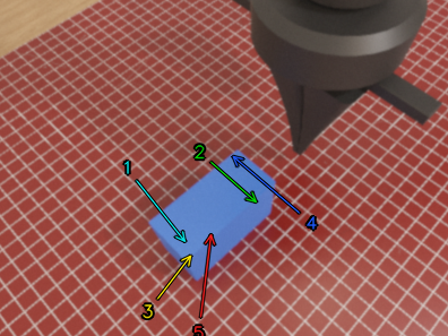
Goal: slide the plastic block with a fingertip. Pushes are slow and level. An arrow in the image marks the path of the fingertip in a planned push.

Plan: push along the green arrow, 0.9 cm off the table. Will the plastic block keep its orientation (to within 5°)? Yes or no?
No
